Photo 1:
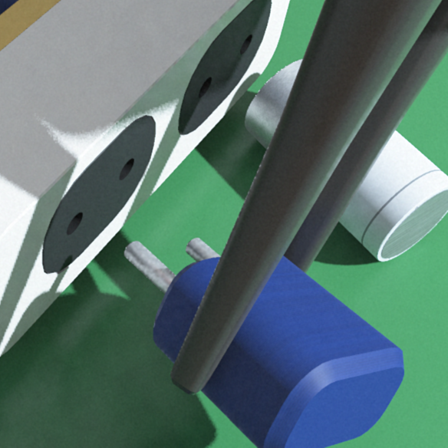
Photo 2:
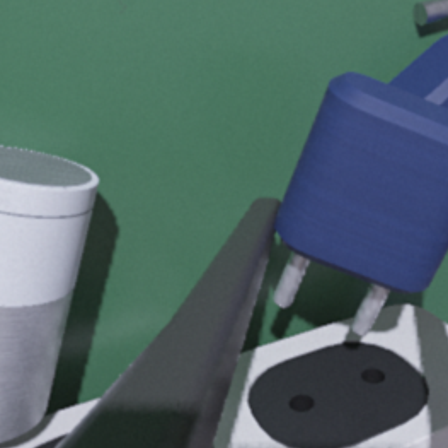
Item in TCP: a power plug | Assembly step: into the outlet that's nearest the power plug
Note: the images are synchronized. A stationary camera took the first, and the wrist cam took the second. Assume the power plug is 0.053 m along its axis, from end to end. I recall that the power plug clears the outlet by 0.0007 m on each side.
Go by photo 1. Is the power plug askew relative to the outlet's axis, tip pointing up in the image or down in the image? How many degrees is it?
8 degrees up
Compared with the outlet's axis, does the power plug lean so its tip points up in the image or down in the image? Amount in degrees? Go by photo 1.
8 degrees up
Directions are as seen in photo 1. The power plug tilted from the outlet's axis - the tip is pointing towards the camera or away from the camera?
away
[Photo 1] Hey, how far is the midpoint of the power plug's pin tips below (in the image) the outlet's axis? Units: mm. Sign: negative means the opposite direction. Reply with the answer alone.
+2
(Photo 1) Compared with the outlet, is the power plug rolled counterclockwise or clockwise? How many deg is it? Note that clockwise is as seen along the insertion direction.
33 degrees clockwise
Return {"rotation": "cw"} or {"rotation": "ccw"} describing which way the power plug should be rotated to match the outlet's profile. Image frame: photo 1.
{"rotation": "ccw"}
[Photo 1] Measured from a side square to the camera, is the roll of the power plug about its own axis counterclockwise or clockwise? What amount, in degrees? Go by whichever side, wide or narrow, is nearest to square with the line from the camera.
30 degrees counterclockwise
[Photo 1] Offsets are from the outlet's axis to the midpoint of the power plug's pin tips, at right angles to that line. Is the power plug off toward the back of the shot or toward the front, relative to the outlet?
Toward the back
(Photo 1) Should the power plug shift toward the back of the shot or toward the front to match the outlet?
Toward the front
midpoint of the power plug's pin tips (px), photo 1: [162, 246]
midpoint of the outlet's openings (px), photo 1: [101, 195]
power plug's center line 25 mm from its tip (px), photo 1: [240, 316]
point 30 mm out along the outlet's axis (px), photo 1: [217, 269]
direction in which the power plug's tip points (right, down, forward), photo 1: [-0.55, -0.49, 0.67]
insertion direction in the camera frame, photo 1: [-0.79, -0.49, 0.38]
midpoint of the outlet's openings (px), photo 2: [338, 389]
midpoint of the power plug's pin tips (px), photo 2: [320, 316]
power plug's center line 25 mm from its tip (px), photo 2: [362, 224]
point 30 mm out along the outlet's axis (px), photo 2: [339, 271]
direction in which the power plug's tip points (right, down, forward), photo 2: [-0.36, 0.86, 0.35]
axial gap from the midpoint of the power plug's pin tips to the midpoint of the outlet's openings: 16 mm
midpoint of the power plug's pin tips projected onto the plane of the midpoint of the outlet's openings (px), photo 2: [320, 375]
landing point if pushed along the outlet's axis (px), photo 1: [103, 208]
